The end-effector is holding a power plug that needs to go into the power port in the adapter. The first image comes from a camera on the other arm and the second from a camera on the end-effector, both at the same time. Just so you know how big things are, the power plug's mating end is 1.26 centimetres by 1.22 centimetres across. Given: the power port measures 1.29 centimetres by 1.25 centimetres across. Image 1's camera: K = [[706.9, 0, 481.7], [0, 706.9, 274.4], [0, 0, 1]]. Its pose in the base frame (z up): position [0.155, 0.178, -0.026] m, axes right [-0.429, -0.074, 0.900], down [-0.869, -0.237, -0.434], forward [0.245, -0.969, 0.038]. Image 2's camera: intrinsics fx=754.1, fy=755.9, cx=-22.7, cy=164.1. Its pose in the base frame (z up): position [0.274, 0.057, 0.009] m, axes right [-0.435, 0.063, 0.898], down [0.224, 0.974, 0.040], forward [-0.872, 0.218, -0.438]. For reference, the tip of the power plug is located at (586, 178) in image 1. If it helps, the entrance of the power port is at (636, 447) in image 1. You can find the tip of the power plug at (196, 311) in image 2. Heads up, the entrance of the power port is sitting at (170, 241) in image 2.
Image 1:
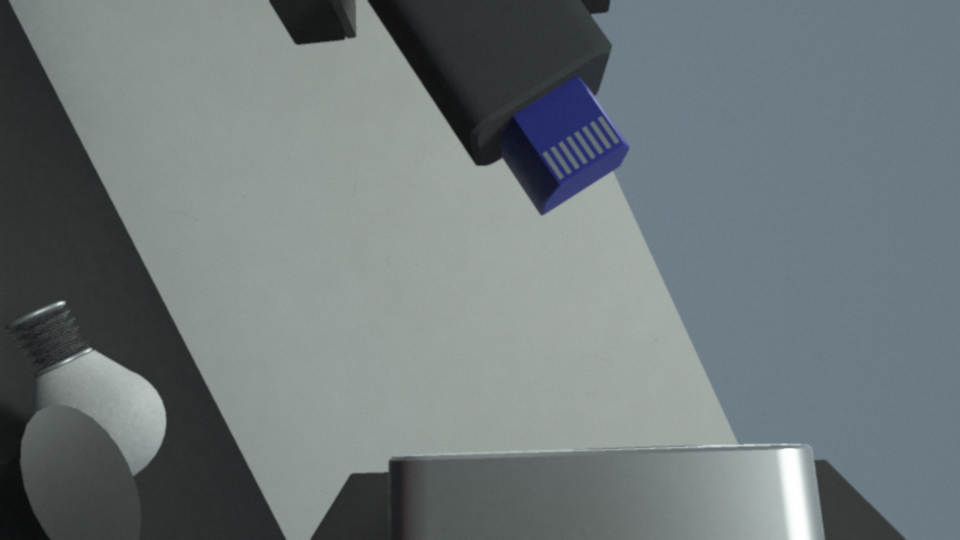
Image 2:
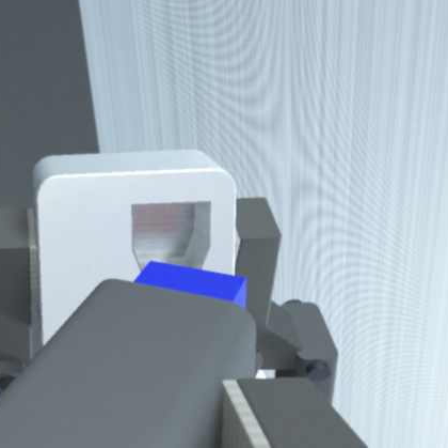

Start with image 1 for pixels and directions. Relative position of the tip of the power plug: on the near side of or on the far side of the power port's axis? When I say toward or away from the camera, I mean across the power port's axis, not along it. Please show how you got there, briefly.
Image 1: leading end at (586, 178), power port at (636, 447)
Image 2: leading end at (196, 311), power port at (170, 241)
Let g be the gap along the axis, d the offset away from image 1's camera, and s the offset to the right in image 1
s ≈ -3.4 mm
In image 1 it looks 31.3 mm out along the axis: 1.0 g = 31.3
In image 2 it looks 9.3 mm out along the axis: 0.37 g - 0.73 d + 0.57 s = 9.3
Solving: g = 31.3 mm, d = 0.5 mm
Final answer: Far side
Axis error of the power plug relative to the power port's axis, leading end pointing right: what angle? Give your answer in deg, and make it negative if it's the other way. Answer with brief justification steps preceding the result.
Leading end at (586, 178)
20 mm back along its center line: (495, 45)
If it were straight, that would be at (576, 29)
The difference has a component of 78.9 px left
At about 8.07 px/mm, that's 78.9 / 8.07 = 9.8 mm
Its rear end leans asin(9.8 / 20) = 29° that way, so its leading end points right
Final answer: 29
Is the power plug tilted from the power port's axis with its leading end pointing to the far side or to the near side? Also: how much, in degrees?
Far side, 11°
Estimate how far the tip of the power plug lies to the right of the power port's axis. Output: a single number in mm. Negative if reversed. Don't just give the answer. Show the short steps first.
Leading end at (586, 178), power port at (636, 447)
Gap along the axis ≈ 31.3 mm
Pushed straight in, it lands at (605, 448)
Its miss has a component of 31.8 px left
Scale that way ≈ 9.44 px/mm
Offset = 31.8 / 9.44 = 3.4 mm
Final answer: -3.4
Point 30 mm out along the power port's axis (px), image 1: (615, 183)
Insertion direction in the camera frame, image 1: [0.03, 0.97, -0.24]
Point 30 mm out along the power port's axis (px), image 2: (219, 313)
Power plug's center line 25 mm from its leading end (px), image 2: (124, 426)
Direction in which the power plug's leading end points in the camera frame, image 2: [0.53, -0.33, 0.78]
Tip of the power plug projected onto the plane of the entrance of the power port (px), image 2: (151, 235)
